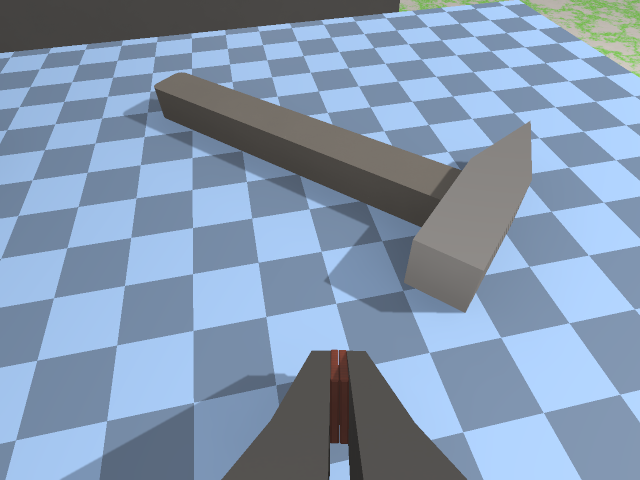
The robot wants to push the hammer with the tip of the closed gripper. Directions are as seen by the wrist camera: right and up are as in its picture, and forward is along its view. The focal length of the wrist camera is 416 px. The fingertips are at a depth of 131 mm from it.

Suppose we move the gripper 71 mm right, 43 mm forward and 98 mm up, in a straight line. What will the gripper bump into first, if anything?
The hammer

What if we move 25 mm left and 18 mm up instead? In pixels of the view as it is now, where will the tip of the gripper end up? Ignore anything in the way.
(260, 317)
